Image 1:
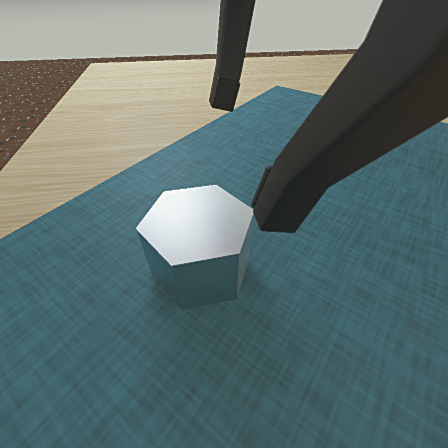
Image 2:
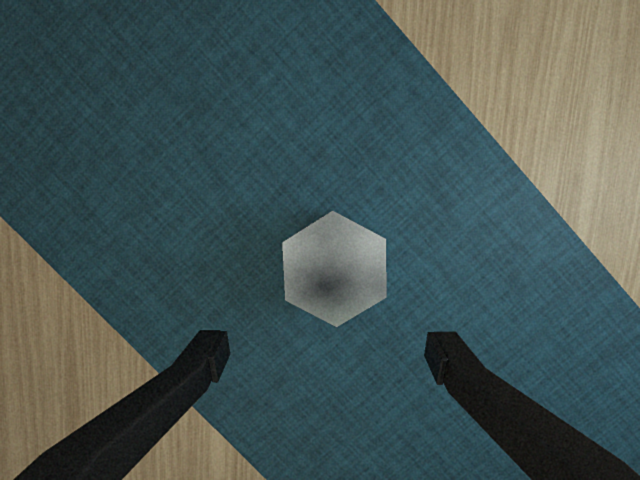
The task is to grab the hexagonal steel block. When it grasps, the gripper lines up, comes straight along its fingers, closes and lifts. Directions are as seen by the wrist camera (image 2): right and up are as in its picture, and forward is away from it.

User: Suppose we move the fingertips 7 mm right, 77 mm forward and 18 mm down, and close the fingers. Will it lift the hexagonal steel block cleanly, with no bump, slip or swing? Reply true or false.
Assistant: false

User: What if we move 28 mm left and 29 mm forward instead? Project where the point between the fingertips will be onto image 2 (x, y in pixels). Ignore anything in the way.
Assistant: (269, 322)

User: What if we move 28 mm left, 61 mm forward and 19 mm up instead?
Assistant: (278, 276)
